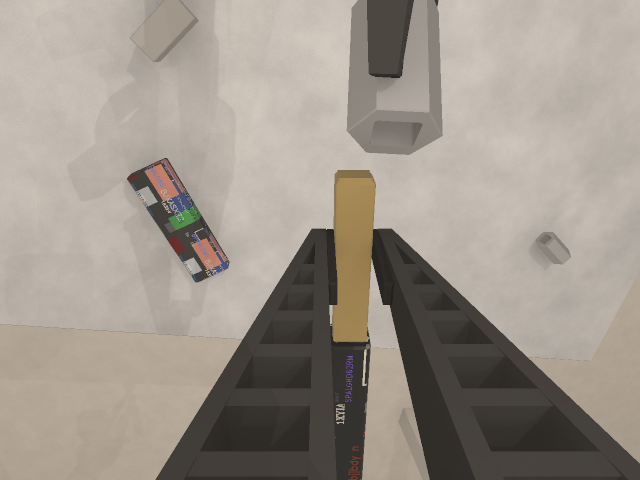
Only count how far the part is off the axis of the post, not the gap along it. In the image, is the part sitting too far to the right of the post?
Yes

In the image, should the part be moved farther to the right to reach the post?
No

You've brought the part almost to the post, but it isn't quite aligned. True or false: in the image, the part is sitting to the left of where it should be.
False

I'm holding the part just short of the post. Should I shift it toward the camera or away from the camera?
I should shift it away from the camera.

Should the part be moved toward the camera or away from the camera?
away from the camera

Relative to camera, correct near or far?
Far

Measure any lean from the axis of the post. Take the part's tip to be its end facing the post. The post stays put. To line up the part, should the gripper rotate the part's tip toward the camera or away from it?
Rotate the tip 42° away from the camera.

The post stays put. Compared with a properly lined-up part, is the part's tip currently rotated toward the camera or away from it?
The tip is rotated 42° toward the camera.
